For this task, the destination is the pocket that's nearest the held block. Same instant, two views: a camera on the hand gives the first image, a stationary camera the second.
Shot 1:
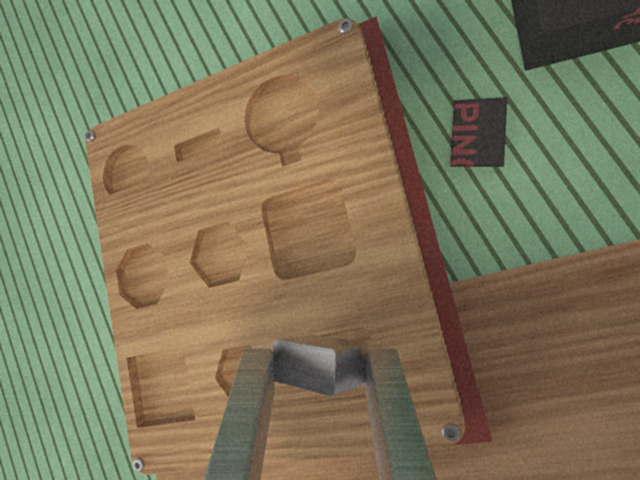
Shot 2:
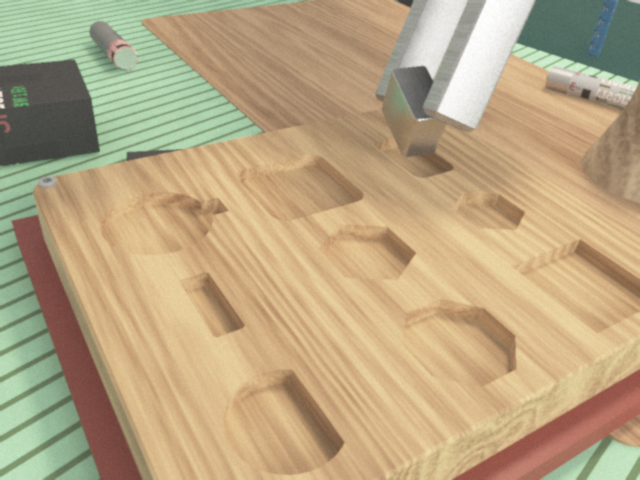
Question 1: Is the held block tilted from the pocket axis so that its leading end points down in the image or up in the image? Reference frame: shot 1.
down

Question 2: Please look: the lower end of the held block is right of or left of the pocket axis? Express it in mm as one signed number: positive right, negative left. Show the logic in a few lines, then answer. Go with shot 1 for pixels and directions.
Leading end at (336, 357), pocket at (335, 357)
Gap along the axis ≈ 9.8 mm
Pushed straight in, it lands at (342, 351)
Its miss has a component of 7.8 px right
Scale that way ≈ 2.47 px/mm
Offset = 7.8 / 2.47 = 3.2 mm
Answer: 3.2

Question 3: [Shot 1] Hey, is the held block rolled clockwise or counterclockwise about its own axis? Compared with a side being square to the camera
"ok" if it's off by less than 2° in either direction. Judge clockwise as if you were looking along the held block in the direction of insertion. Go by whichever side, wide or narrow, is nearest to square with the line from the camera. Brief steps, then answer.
Across its leading end, its midline runs from (336, 377) to (337, 338)
Square to the camera, that would run from (341, 377) to (332, 338)
So it's rolled about 19° clockwise
Answer: clockwise

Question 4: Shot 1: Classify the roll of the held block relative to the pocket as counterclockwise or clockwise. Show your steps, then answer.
Across its leading end, its midline runs from (336, 377) to (337, 338)
Matched to the pocket, that would run from (339, 377) to (333, 338)
So it's rolled about 14° clockwise
Answer: clockwise

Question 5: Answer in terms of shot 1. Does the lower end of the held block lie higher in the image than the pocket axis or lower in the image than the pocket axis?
higher

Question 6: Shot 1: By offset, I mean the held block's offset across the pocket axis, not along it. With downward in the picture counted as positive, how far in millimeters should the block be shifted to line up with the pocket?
+2.6 mm
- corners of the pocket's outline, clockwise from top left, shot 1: (293, 340), (368, 325), (380, 376), (303, 388)
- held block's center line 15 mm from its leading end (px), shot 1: (311, 363)
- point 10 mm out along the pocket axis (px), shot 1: (328, 364)
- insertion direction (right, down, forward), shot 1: [0.29, 0.06, 0.95]
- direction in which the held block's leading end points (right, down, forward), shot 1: [0.60, 0.12, 0.79]
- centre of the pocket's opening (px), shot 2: (413, 155)
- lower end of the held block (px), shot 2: (407, 130)
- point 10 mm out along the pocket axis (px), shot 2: (417, 132)
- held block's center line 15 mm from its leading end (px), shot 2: (417, 102)
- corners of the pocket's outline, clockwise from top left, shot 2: (370, 142), (407, 134), (458, 168), (419, 179)
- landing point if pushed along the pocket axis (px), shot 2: (404, 152)
